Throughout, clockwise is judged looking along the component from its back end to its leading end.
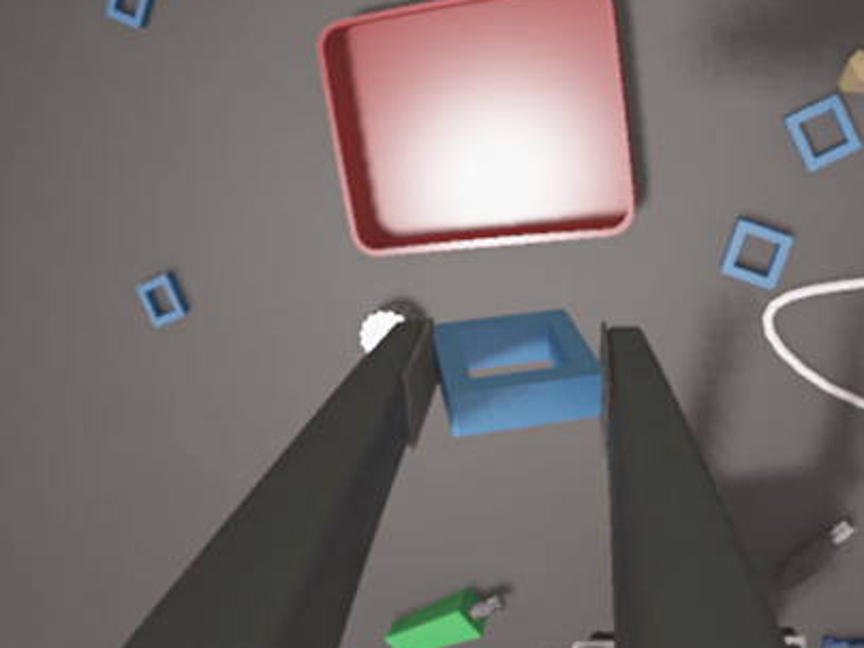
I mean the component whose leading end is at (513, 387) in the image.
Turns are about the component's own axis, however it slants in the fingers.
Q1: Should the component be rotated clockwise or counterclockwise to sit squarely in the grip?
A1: Clockwise
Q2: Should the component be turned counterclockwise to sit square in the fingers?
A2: No
